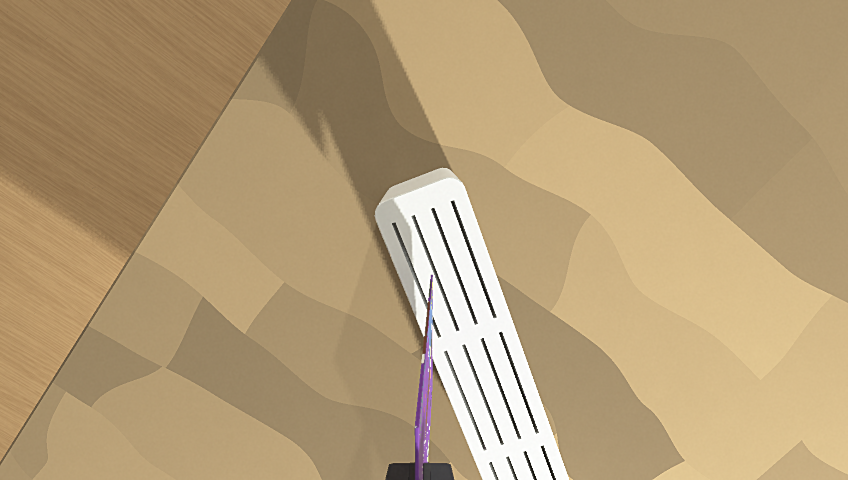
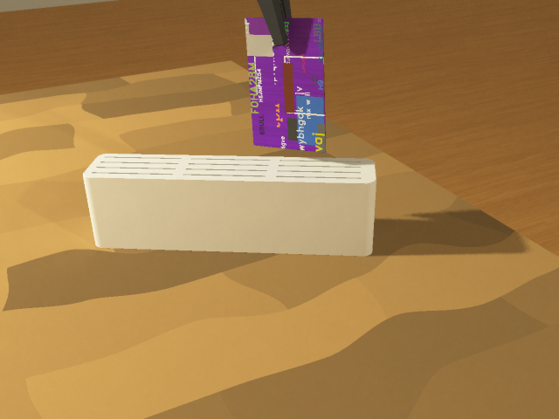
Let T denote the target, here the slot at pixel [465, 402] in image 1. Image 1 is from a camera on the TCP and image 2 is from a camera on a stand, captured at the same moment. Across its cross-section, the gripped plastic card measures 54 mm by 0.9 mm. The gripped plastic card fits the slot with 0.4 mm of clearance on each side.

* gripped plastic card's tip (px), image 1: [431, 334]
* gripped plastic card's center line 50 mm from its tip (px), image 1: [425, 416]
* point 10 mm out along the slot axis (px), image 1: [468, 416]
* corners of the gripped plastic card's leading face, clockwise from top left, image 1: [430, 277], [433, 277], [432, 387], [430, 387]
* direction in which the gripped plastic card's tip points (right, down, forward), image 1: [0.06, -0.29, 0.95]
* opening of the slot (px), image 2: [230, 159]
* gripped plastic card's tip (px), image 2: [288, 148]
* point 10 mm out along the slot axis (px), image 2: [229, 146]
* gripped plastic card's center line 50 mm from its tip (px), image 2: [285, 75]
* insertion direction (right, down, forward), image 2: [0.02, 0.88, 0.47]
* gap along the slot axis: 8 mm
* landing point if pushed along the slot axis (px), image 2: [289, 159]
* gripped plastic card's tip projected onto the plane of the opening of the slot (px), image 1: [431, 326]
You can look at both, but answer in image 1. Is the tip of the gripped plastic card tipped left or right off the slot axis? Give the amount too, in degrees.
right, 4°
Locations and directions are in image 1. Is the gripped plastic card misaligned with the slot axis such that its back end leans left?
yes
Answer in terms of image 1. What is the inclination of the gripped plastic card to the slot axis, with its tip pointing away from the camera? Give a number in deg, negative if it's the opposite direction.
-3
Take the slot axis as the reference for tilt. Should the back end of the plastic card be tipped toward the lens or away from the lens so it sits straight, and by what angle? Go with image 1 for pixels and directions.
Toward the lens, 3°
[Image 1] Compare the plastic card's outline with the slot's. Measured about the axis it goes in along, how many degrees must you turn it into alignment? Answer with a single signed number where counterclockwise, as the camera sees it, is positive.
+21 degrees
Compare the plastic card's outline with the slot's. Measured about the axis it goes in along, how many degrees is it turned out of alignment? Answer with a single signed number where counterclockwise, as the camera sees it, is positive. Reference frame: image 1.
-21 degrees
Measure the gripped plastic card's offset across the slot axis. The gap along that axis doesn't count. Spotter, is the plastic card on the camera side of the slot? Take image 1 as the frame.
Yes
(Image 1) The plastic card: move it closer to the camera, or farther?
Farther
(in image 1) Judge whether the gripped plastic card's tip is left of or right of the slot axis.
left
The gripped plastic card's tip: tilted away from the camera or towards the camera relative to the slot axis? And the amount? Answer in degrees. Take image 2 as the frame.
towards, 5°
